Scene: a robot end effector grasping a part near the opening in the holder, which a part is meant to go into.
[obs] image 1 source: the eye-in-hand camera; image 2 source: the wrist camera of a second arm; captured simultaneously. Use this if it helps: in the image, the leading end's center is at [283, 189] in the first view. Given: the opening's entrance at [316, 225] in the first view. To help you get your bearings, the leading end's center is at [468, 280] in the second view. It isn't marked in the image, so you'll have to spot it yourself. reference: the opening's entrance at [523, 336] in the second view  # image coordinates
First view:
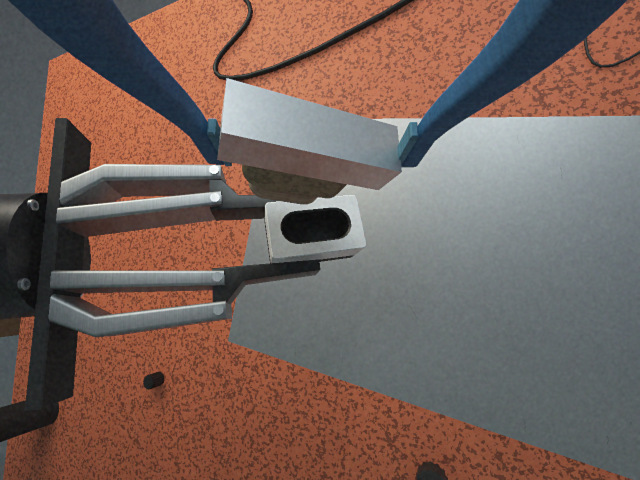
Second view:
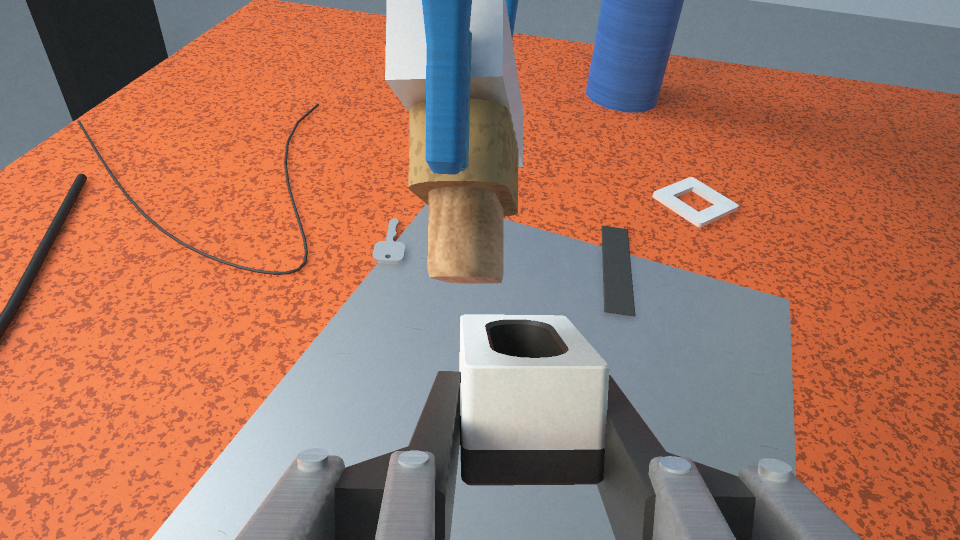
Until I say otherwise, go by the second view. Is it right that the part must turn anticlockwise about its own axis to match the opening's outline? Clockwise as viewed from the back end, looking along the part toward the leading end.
Yes
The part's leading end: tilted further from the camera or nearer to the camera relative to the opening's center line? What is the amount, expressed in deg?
Nearer, 12°
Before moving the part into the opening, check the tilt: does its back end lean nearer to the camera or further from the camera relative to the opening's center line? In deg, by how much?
Further, 12°
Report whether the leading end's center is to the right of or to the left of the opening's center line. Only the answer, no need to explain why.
Left
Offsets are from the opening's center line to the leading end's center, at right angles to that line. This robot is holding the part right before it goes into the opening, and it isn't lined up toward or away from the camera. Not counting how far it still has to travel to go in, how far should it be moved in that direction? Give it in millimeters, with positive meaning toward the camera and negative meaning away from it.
-17 mm
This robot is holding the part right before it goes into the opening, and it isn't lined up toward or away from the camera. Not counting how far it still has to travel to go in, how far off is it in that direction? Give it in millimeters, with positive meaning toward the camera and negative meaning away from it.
+17 mm
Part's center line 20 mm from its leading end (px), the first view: [297, 166]
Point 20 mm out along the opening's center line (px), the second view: [526, 248]
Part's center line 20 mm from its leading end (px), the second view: [469, 179]
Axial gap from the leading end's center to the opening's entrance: 15 mm
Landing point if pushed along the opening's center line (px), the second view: [466, 354]
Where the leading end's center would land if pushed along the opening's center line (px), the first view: [281, 202]
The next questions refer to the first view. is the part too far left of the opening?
yes
